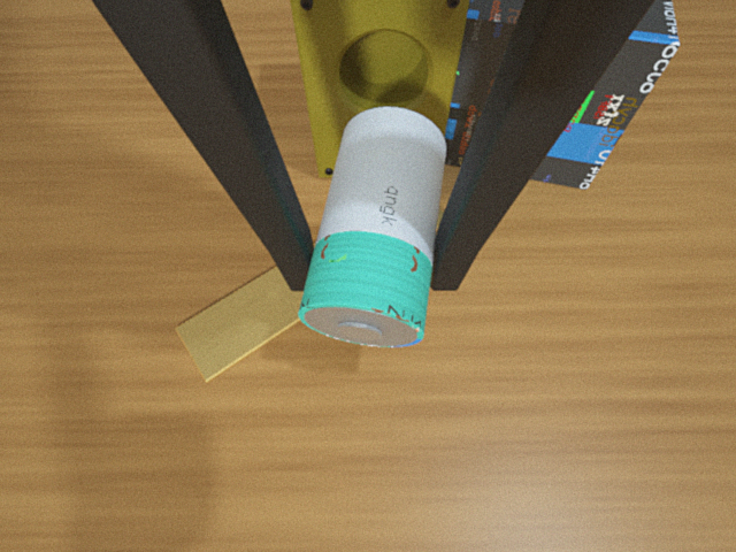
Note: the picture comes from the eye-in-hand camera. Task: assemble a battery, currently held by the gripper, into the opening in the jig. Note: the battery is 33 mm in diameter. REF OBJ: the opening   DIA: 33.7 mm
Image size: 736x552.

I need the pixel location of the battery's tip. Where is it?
[393, 146]
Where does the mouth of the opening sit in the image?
[383, 79]
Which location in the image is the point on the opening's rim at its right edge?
[428, 76]
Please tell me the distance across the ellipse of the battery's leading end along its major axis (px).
104 px
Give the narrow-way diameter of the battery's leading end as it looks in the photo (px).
72 px
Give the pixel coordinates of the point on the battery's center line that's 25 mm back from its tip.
[381, 212]
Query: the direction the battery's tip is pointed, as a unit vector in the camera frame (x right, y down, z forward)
[0.17, -0.90, 0.40]
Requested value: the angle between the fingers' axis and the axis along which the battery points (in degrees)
96°
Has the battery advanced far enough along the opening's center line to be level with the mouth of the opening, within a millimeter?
No
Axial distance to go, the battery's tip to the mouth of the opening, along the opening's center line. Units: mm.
40.4 mm
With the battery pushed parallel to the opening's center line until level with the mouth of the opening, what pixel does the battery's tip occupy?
[390, 68]
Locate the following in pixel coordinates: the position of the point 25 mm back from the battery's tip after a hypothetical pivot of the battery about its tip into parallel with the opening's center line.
[396, 208]
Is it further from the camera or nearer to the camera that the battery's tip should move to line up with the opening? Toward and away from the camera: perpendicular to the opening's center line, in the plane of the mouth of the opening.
Further
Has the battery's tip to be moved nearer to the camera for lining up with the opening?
No
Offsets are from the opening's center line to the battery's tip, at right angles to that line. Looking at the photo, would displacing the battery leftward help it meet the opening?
Yes
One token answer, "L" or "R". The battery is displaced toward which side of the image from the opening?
R
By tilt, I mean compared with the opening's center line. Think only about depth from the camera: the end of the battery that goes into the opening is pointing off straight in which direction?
Toward the camera
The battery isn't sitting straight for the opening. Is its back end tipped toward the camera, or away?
Away
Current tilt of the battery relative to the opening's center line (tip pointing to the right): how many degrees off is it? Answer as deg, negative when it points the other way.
10
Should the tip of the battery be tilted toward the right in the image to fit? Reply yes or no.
no
